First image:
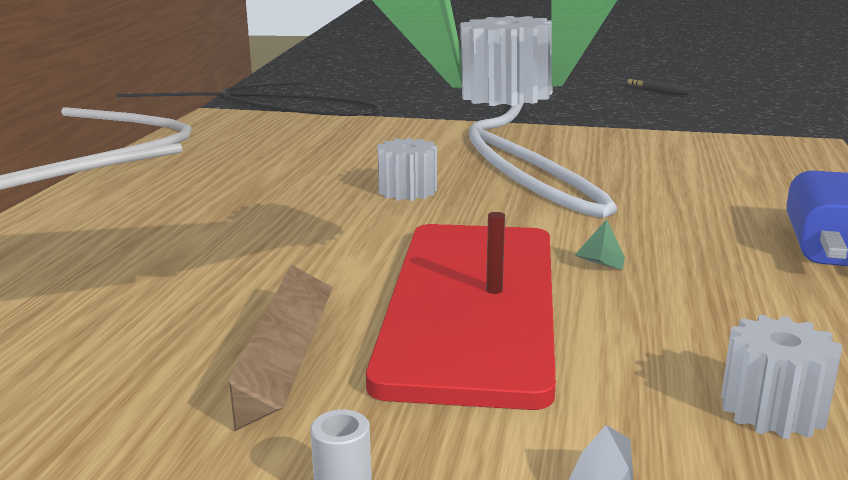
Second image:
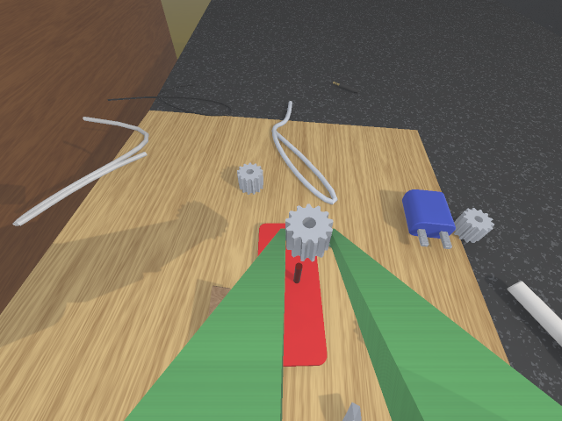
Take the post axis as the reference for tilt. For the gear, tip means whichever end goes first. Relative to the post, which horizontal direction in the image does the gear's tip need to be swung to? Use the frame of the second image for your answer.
Left

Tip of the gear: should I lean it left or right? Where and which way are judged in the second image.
Left.

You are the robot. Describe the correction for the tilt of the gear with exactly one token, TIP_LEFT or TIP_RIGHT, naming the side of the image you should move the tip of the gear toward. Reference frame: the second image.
TIP_LEFT

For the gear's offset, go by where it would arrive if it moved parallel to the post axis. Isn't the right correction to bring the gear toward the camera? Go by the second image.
No

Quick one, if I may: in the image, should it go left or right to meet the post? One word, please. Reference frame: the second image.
left

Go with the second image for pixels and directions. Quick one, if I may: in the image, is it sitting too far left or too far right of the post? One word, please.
right

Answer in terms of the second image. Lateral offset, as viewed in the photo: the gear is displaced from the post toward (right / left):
Right
